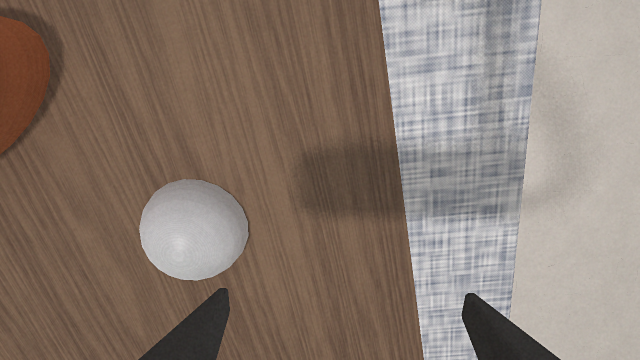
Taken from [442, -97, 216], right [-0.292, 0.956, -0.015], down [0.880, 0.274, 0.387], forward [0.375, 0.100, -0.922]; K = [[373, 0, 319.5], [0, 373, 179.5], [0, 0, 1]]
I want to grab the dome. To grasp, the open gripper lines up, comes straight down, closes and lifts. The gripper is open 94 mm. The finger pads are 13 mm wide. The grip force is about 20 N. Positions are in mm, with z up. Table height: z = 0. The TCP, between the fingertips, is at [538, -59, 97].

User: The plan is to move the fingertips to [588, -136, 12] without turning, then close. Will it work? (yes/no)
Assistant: yes

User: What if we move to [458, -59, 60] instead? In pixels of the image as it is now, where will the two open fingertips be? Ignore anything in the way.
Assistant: [289, 92] and [517, 95]

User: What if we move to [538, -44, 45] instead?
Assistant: [278, 240] and [455, 243]
